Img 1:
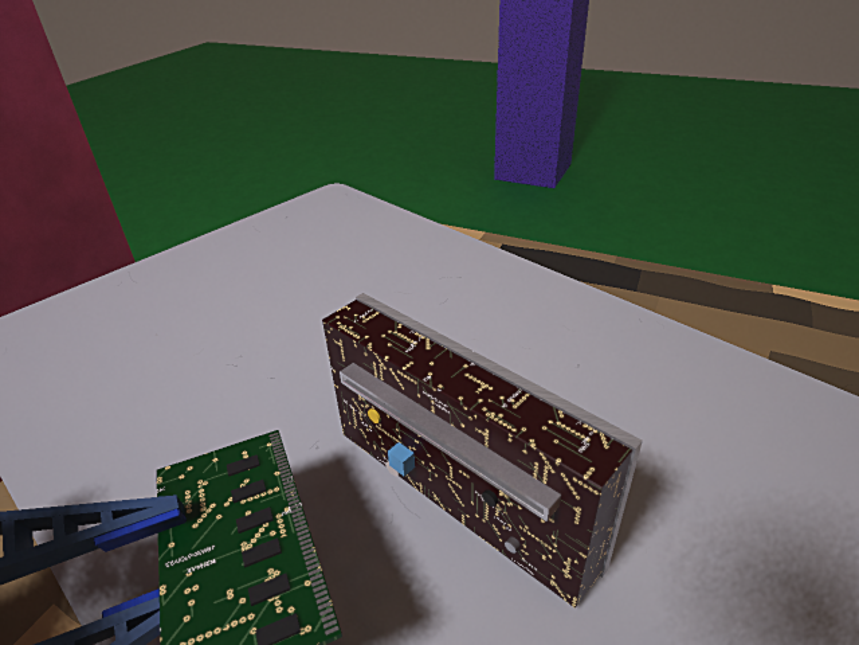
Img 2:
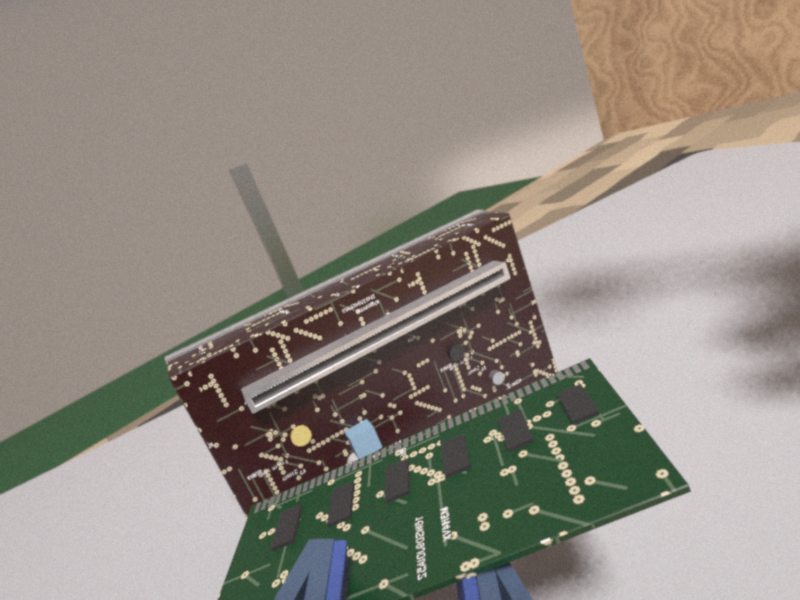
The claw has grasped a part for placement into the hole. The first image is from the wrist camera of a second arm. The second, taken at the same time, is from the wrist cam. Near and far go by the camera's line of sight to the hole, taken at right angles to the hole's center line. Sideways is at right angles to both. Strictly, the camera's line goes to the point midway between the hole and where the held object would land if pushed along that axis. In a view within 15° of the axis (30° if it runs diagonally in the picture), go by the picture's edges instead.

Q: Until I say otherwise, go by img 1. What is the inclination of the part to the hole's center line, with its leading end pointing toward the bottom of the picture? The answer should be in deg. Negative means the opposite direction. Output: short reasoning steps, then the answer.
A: Leading end at (304, 513)
30 mm back along its center line: (212, 548)
If it were straight, that would be at (225, 577)
The difference has a component of 32.5 px toward the top of the picture
At about 3.24 px/mm, that's 32.5 / 3.24 = 10.0 mm
Its back end leans asin(10.0 / 30) = 19° that way, so its leading end points toward the bottom of the picture
=> 19
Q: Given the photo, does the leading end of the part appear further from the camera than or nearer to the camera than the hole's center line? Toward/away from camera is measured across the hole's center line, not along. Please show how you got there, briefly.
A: Img 1: leading end at (304, 513), hole at (430, 437)
Img 2: leading end at (413, 437), hole at (388, 332)
Let g be the gap along the axis, d the offset away from img 1's camera, and s the offset downward in img 1
s ≈ -7.5 mm
In img 1 it looks 48.0 mm out along the axis: 0.88 g + 0.48 d + 0.01 s = 48.0
In img 2 it looks 19.0 mm across the axis (down is positive): 0.93 d - 0.37 s = 19.0
Solving: g = 45.1 mm, d = 17.4 mm
=> Further
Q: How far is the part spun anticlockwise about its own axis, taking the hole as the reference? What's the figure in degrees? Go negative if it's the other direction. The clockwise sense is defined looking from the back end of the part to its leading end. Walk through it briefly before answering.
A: Across its leading end, its midline runs from (280, 434) to (339, 627)
Matched to the hole, that would run from (277, 425) to (342, 637)
So it's rolled about 7° anticlockwise
=> 7
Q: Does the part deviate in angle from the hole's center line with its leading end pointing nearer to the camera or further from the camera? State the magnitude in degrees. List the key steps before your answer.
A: If it were straight, the part would be seen about 75° from end-on
It's seen about 90° from end-on
Its back end leans 90 - 75 = 15° further from the camera, so its leading end points nearer to the camera
=> Nearer, 15°
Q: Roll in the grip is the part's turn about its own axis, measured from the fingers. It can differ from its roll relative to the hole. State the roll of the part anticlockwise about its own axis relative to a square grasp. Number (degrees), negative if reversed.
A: 26
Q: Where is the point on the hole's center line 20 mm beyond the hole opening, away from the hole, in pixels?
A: (389, 472)
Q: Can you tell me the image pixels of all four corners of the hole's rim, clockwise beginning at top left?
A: (344, 377), (540, 507), (539, 513), (345, 382)
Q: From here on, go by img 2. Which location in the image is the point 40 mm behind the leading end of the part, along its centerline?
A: (420, 565)
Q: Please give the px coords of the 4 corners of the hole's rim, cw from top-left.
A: (254, 396), (500, 269), (502, 277), (258, 404)
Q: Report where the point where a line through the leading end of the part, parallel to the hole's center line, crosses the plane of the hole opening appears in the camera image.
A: (356, 382)
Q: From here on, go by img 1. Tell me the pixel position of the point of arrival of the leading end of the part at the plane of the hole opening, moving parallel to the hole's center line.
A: (400, 435)
